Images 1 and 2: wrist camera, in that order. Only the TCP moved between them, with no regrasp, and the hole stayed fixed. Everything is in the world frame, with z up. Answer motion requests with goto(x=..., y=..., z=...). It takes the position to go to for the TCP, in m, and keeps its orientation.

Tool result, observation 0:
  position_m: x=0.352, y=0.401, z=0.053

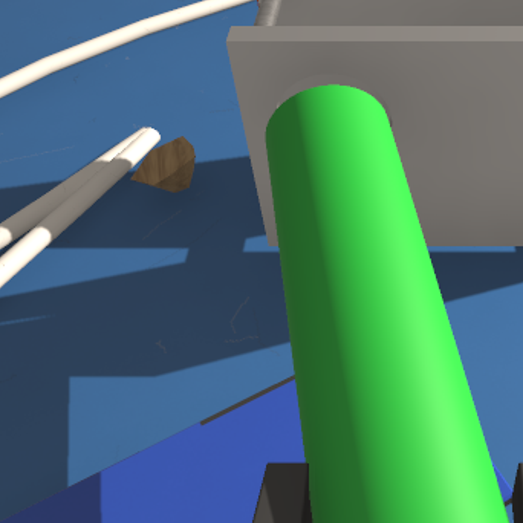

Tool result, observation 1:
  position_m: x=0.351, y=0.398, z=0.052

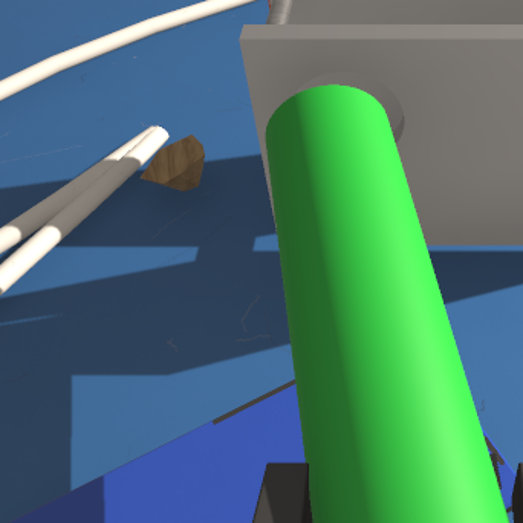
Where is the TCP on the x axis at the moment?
0.351
